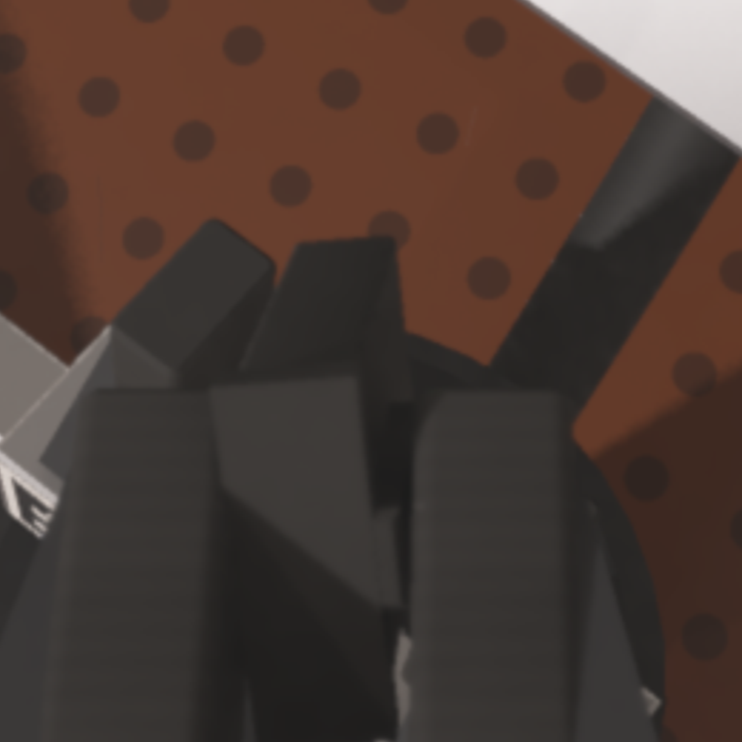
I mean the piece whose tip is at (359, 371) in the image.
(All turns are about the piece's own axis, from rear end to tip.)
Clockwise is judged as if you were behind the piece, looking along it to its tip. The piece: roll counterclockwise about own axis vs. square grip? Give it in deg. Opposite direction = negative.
5.2
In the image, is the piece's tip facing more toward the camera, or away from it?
away
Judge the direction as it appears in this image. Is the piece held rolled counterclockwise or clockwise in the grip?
counterclockwise
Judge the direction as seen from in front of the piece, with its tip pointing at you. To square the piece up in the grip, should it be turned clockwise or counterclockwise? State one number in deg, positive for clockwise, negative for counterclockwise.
-5.2
